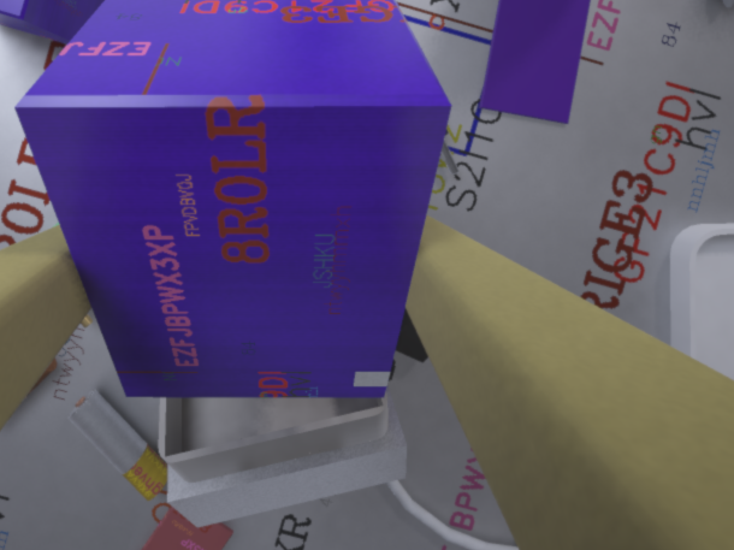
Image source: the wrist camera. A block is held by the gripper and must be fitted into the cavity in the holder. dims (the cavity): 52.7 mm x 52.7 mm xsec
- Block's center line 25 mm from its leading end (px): (256, 215)
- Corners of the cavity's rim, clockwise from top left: (169, 267), (331, 231), (383, 405), (164, 457)
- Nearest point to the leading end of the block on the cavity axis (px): (242, 275)
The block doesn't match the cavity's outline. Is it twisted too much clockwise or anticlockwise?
clockwise
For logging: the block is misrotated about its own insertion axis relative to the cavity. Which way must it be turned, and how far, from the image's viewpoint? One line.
counterclockwise 9 degrees
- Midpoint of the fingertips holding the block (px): (256, 223)
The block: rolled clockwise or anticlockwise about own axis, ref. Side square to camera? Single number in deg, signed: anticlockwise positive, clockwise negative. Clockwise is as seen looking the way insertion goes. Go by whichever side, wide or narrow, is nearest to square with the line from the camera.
-5
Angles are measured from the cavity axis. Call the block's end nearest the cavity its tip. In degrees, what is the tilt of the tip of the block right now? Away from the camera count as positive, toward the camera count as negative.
-2°
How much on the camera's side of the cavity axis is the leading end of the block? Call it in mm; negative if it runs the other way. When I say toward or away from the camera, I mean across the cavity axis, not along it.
5.9
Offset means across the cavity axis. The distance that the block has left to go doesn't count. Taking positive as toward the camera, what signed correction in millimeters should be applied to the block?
-5.9 mm
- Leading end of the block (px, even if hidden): (260, 291)
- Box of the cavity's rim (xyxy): [164, 231, 383, 457]
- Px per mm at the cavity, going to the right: 3.7
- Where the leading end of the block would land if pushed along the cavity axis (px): (277, 341)
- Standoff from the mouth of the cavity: 25.2 mm
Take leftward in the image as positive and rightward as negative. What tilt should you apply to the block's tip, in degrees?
-10°
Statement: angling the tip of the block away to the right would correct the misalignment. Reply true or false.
true
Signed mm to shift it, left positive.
2.8 mm
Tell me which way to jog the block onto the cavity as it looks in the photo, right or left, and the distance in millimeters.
Left, 2.8 millimeters
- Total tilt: 10°
